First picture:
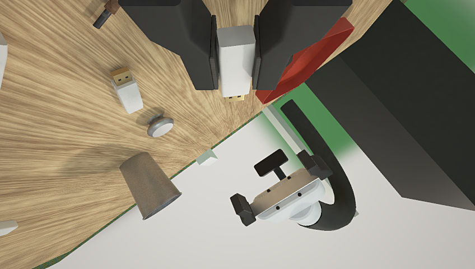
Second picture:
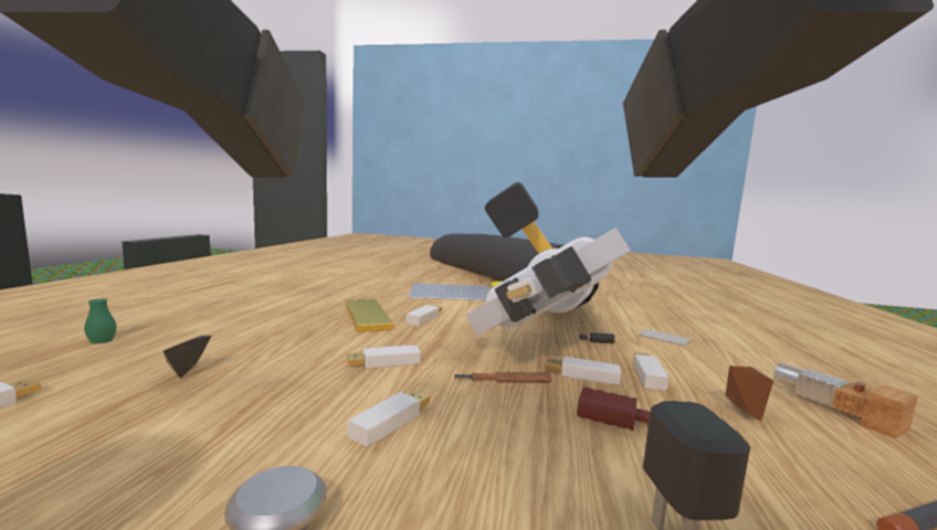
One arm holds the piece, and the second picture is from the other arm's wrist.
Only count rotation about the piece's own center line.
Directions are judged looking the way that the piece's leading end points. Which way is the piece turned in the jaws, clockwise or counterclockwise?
Counterclockwise
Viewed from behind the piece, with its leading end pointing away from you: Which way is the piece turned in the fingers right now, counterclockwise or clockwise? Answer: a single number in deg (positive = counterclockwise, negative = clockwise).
9
